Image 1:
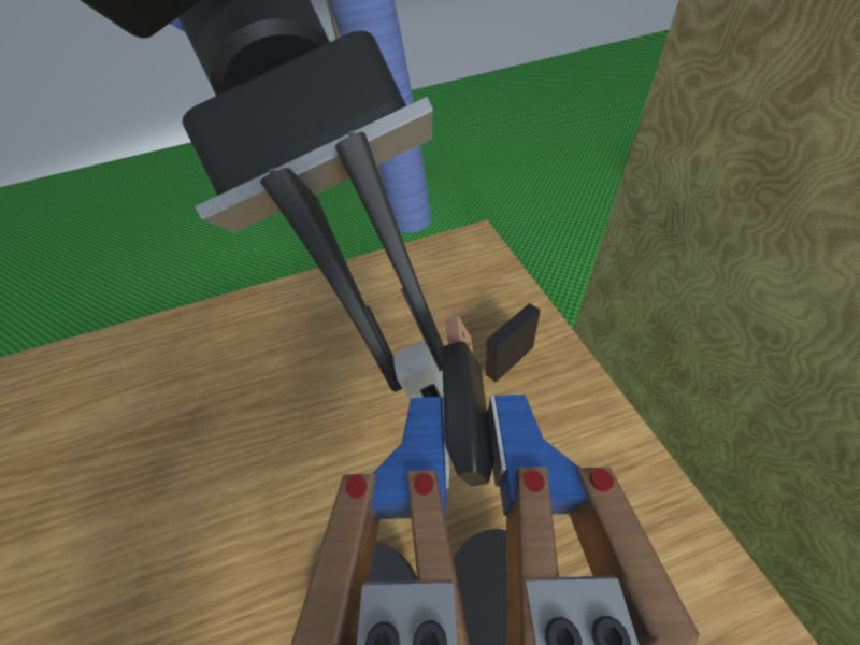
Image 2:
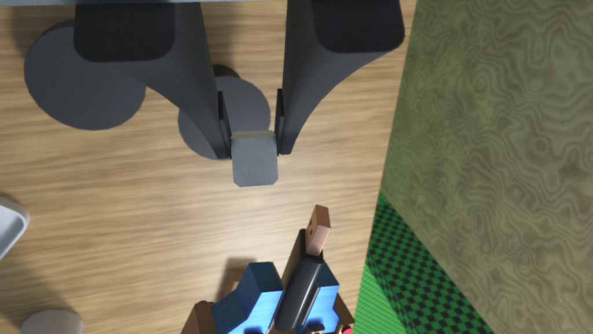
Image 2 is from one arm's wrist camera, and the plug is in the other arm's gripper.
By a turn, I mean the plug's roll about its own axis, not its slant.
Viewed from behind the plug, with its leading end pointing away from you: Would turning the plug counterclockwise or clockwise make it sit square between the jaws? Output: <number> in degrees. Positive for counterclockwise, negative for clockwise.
-23
